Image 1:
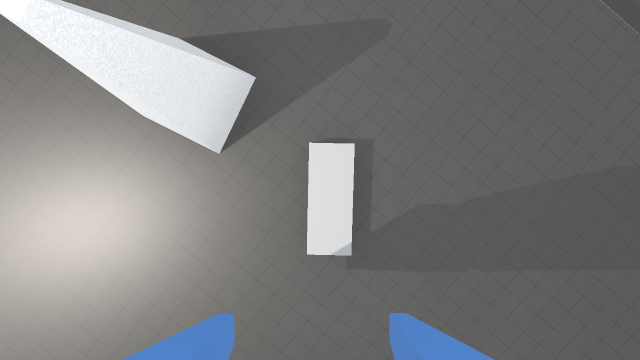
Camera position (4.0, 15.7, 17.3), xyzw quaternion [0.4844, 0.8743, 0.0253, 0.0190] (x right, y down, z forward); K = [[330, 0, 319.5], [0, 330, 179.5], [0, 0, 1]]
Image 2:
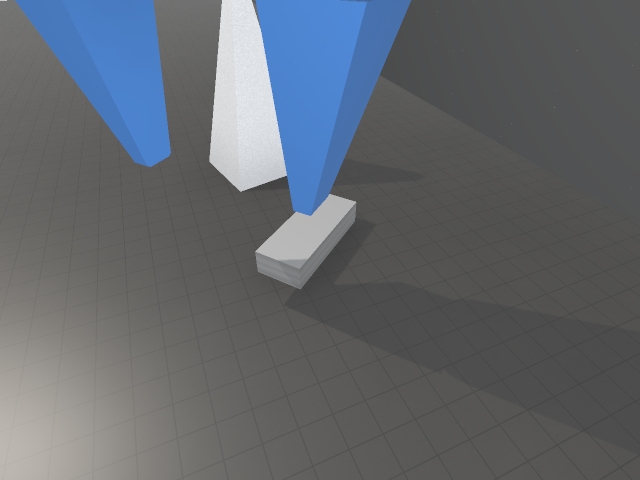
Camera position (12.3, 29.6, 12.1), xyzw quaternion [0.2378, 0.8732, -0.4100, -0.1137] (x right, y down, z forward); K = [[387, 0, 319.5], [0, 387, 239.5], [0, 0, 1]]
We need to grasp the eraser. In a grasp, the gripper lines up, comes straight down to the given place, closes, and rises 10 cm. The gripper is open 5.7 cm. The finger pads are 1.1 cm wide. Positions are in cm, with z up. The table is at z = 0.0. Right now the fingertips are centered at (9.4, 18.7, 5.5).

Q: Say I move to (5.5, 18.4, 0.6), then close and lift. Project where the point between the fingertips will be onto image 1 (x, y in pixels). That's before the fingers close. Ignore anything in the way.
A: (350, 212)

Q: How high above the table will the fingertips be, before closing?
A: 0.6 cm

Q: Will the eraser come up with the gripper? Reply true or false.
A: true
